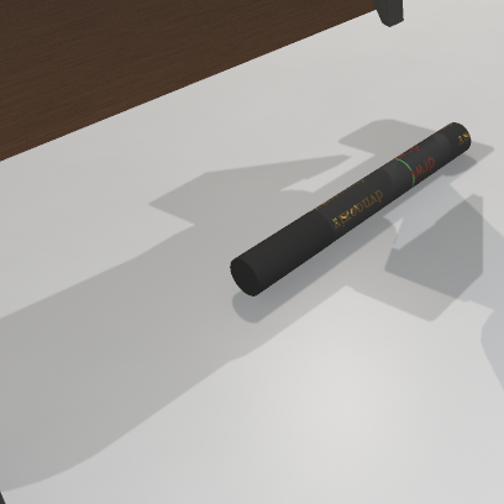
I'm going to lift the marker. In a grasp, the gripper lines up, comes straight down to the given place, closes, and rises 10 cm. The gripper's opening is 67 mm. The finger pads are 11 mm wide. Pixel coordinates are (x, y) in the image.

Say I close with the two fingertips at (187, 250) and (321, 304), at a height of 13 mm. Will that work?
No
